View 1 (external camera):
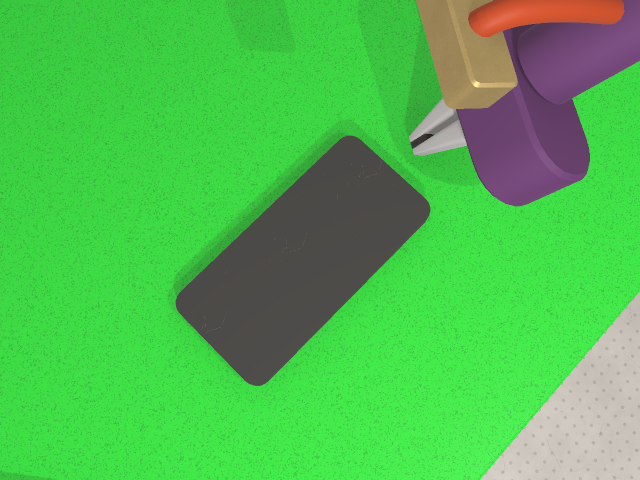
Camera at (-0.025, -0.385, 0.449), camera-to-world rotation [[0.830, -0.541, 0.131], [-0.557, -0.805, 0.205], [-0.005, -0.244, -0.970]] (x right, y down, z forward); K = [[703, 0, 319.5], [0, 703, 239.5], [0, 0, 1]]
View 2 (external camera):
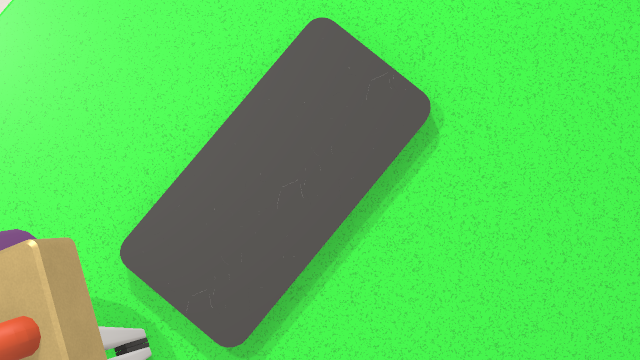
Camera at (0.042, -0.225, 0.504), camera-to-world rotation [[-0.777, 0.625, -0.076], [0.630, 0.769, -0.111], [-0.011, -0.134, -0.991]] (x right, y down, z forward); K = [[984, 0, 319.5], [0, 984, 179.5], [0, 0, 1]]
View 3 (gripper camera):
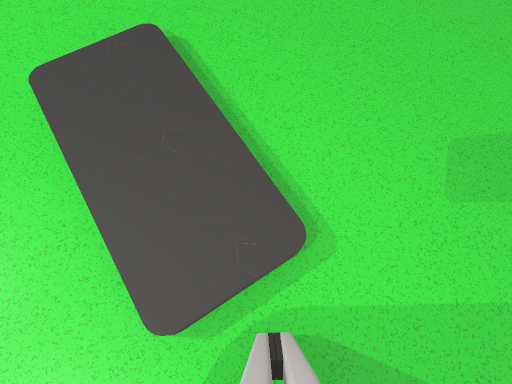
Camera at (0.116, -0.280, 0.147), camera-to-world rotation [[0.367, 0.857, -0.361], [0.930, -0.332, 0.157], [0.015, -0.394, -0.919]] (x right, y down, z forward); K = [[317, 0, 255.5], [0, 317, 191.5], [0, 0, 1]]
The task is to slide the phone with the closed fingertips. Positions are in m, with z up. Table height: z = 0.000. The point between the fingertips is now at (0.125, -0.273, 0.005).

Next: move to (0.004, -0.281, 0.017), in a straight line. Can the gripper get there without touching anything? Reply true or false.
false

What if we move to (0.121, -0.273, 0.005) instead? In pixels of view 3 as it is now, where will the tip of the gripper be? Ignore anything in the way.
(269, 331)

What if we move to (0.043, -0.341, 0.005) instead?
(70, 220)

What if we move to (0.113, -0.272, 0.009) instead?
(264, 312)

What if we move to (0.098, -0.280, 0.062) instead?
(224, 260)
